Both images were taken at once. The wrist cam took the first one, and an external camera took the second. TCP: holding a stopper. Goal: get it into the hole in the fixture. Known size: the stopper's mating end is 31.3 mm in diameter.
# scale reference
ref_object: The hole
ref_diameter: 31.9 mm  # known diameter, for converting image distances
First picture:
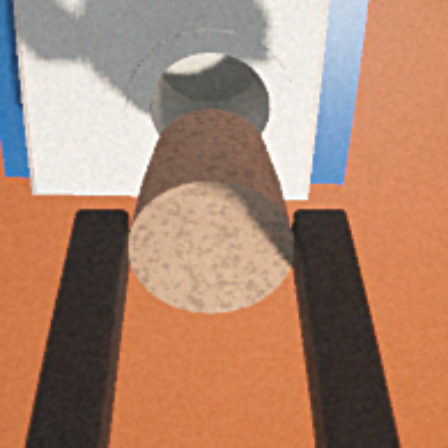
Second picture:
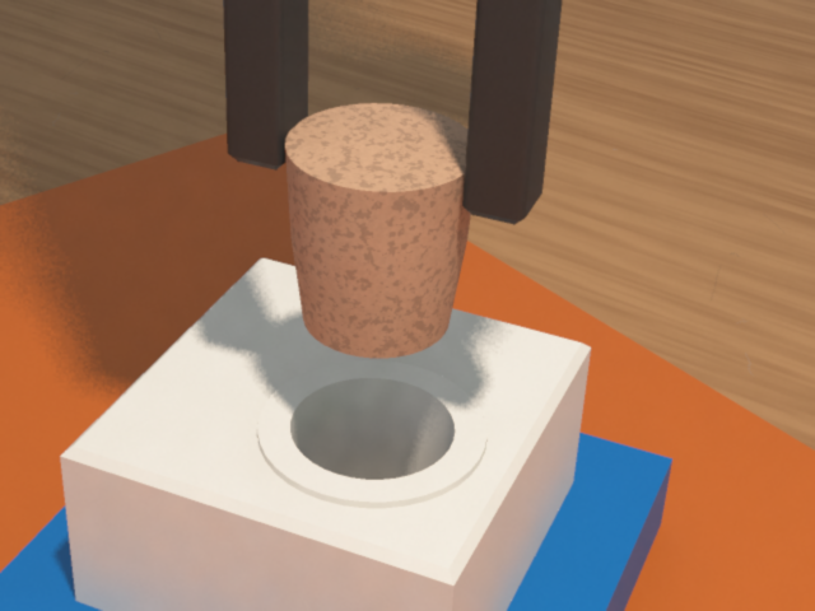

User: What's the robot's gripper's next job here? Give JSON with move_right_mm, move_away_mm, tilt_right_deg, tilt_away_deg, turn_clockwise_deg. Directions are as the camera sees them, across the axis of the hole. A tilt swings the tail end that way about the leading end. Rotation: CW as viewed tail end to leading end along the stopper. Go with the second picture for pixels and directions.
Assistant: {"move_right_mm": 0.1, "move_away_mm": 0.2, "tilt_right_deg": 0, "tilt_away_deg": 0, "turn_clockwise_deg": 0}
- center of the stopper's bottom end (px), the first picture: (210, 159)
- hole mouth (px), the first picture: (210, 108)
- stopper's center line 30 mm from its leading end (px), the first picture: (211, 236)
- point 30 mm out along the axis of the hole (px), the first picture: (210, 168)
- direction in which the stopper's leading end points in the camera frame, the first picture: [0.00, -0.58, 0.81]
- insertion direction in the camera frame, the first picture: [0.00, -0.58, 0.81]
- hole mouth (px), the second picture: (372, 426)
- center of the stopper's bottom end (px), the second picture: (376, 316)
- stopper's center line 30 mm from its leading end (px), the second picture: (381, 171)
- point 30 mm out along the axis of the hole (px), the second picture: (377, 296)
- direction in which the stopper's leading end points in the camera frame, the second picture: [-0.04, 0.84, 0.54]
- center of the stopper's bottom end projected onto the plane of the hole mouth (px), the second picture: (372, 427)
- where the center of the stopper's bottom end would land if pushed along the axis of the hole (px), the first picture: (210, 109)
